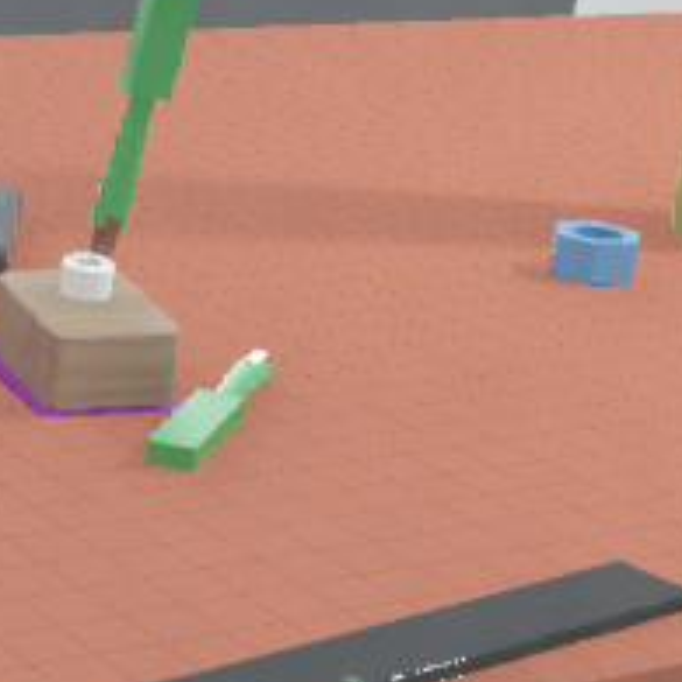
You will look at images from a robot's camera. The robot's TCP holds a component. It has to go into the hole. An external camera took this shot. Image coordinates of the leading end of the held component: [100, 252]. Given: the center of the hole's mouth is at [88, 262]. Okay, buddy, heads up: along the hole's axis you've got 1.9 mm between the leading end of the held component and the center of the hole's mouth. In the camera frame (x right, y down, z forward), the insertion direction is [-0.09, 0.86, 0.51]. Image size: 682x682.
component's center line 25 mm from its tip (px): [126, 158]
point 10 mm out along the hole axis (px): [92, 224]
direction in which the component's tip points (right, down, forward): [-0.24, 0.87, 0.43]
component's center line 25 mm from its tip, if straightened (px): [111, 158]
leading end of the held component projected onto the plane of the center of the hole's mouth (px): [99, 259]
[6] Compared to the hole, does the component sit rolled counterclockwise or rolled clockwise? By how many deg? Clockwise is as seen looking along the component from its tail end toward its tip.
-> Can't tell exactly from this view: somewhere between 45.0 degrees clockwise and 14.0 degrees counterclockwise. I'd look again from closer, or from another side.
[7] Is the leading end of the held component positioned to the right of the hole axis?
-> yes
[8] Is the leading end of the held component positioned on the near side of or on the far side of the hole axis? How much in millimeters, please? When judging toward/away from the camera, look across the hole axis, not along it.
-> Can't tell exactly from this view: somewhere between 2.0 mm to the near side and 10.0 mm to the far side. I'd look again from closer, or from another side.
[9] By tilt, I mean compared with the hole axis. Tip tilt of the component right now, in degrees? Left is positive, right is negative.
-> +8.5°
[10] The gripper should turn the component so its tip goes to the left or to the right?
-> So the tip goes to the right.
